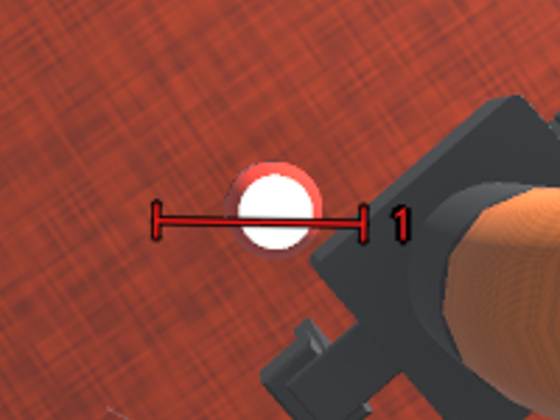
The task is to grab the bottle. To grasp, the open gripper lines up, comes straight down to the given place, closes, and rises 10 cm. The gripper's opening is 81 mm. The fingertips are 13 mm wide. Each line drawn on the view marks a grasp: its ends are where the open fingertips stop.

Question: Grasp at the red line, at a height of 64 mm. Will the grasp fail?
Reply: No
